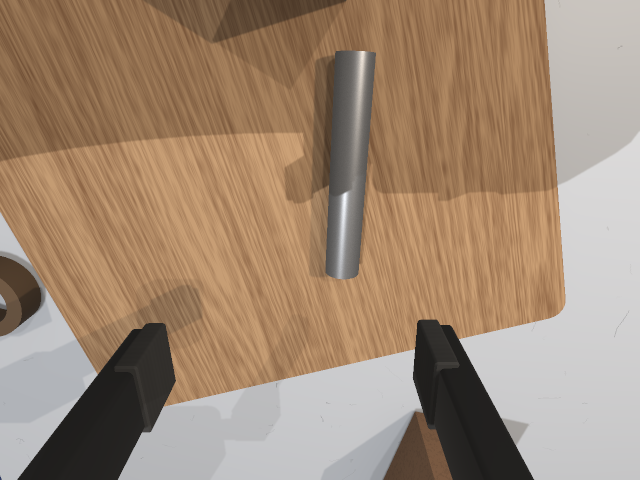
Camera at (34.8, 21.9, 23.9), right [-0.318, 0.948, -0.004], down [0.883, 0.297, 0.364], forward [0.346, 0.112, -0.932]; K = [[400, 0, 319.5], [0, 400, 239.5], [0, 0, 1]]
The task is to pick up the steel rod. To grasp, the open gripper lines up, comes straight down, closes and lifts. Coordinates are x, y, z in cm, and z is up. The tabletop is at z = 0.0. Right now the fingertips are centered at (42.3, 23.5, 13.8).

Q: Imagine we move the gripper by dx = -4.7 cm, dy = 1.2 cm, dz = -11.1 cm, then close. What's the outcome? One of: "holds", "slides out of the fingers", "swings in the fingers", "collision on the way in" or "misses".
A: misses

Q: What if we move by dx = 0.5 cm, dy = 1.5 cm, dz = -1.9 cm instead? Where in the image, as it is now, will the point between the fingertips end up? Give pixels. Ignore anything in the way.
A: (332, 340)

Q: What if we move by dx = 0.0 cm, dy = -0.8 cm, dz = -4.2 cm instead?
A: (279, 280)

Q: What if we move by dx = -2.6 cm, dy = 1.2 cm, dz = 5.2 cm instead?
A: (390, 441)
